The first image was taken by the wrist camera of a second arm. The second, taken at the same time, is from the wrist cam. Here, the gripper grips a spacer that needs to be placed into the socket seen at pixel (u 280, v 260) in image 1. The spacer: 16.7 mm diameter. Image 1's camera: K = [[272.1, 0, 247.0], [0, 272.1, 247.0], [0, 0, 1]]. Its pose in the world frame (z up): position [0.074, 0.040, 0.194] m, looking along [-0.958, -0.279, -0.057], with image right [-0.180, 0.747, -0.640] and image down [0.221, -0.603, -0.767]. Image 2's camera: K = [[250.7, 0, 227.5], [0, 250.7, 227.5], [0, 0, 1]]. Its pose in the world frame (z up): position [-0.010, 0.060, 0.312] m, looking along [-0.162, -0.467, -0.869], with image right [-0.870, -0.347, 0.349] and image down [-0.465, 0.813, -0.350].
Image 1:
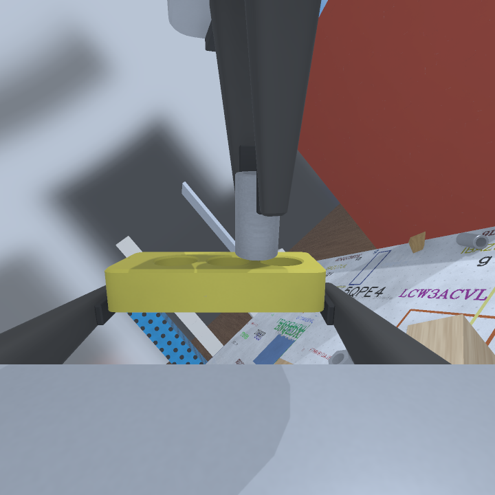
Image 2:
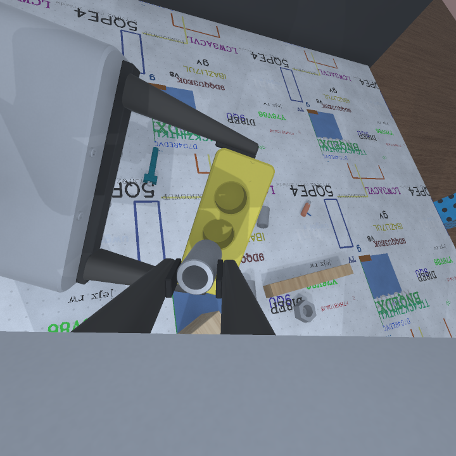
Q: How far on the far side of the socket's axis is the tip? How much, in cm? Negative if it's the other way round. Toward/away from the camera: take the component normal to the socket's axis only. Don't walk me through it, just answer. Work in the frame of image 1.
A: -0.4
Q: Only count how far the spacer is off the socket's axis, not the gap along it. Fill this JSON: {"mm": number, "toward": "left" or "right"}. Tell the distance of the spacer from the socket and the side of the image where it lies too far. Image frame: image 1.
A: {"mm": 10, "toward": "left"}
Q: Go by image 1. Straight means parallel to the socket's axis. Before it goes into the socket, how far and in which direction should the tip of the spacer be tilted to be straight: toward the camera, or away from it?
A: 10° toward the camera
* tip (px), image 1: (256, 252)
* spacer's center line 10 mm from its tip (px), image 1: (257, 227)
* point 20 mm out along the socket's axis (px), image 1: (281, 210)
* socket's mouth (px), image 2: (206, 268)
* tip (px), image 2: (206, 254)
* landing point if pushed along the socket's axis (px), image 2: (206, 251)
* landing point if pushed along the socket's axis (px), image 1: (256, 262)
